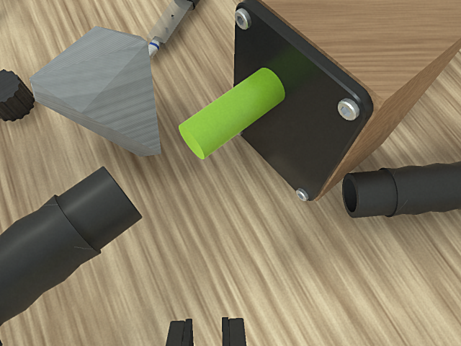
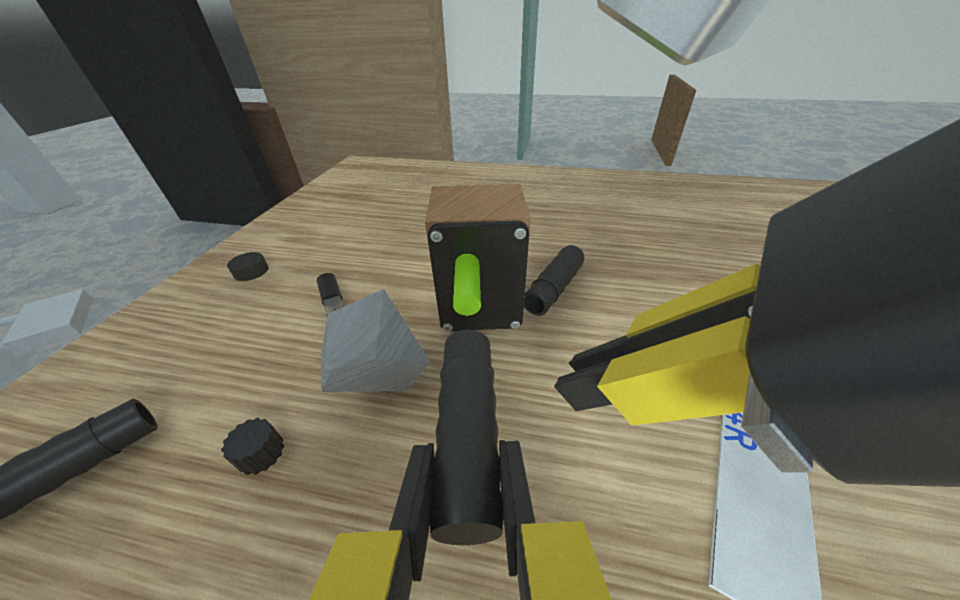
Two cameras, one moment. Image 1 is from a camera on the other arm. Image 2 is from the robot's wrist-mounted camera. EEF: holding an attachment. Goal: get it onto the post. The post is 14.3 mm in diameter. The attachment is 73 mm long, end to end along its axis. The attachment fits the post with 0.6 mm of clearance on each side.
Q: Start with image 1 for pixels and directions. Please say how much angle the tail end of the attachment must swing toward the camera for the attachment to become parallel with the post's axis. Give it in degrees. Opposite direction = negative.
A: 0
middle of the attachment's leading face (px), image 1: (123, 191)
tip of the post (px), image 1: (191, 142)
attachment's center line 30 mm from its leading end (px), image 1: (38, 252)
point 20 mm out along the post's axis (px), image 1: (143, 177)
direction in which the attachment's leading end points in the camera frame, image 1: [0.76, -0.59, 0.27]
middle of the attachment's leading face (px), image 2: (467, 345)
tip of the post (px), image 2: (467, 305)
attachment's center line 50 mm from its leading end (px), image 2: (467, 454)
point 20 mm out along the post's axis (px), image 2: (466, 333)
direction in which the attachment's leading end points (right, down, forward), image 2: [-0.04, -0.65, 0.76]
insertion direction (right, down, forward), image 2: [-0.04, -0.65, 0.76]
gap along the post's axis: 28 mm
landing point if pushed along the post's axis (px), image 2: (467, 304)
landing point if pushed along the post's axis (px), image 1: (191, 142)
